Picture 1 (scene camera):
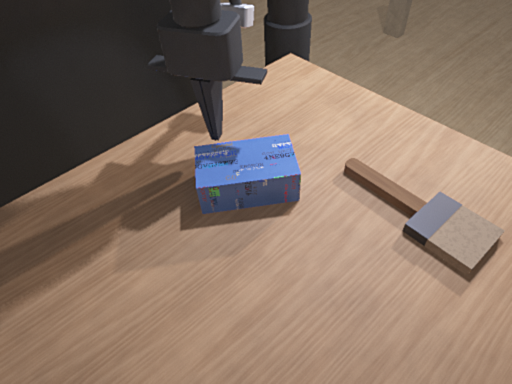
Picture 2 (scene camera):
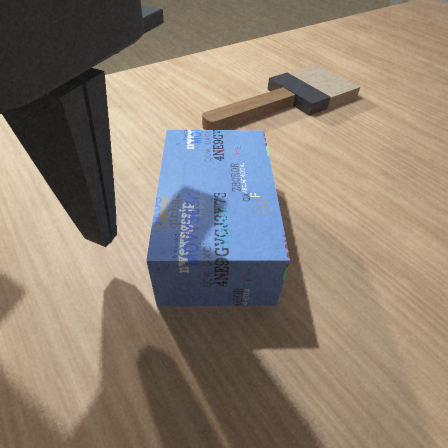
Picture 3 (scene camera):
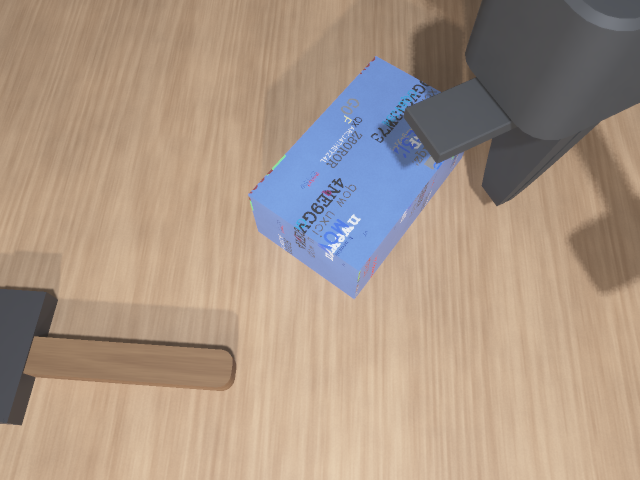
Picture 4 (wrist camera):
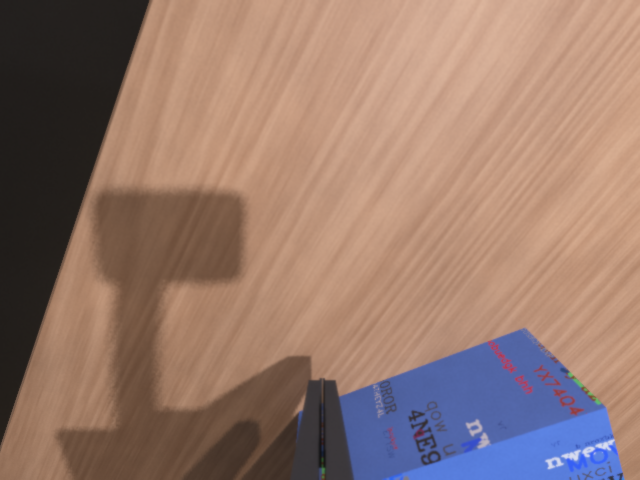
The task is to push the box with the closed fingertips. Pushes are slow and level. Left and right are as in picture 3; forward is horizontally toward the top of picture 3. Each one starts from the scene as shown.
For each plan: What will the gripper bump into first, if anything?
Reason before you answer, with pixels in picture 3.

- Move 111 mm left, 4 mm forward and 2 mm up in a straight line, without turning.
Path of the gripper's tip: [496, 193] to [284, 186]
Height above the table: 27 mm to 29 mm
After 24 mm, a finger hits the box at [437, 168].
Answer: The box

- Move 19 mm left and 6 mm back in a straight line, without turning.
Path of the gripper's tip: [496, 193] to [460, 204]
Height above the table: 27 mm to 27 mm
Nothing is in the way.
Answer: Nothing

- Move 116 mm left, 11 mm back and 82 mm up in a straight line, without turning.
Path of the gripper's tip: [496, 193] to [253, 114]
Height above the table: 27 mm to 109 mm
Nothing is in the way.
Answer: Nothing

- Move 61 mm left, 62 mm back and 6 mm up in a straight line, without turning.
Path of the gripper's tip: [496, 193] to [385, 305]
Height above the table: 27 mm to 33 mm
Nothing is in the way.
Answer: Nothing
